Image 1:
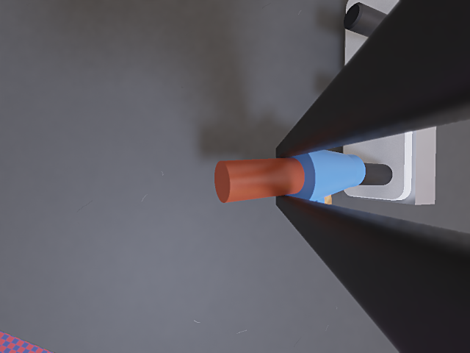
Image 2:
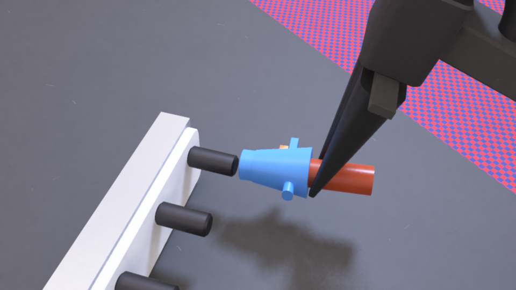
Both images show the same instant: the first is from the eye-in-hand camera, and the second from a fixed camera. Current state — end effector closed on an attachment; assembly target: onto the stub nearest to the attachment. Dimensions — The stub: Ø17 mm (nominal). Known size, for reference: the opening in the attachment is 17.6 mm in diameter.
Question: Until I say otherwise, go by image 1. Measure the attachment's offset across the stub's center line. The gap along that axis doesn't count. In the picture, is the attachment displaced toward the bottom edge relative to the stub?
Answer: No
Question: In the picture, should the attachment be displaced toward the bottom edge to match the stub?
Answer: Yes
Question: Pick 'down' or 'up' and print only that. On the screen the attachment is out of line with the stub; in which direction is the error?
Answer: up
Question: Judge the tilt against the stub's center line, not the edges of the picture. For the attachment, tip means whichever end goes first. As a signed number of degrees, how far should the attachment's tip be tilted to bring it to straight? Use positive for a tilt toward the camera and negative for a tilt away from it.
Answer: +3.2°
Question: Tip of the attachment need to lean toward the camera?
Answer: Yes
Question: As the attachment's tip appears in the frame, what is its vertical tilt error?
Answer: Tip tilted up
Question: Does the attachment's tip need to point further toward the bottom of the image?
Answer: Yes
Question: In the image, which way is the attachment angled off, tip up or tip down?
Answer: Tip up
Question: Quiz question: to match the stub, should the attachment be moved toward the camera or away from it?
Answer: Away from it
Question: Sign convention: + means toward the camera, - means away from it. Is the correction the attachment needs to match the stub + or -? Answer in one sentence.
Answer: The correction is -.
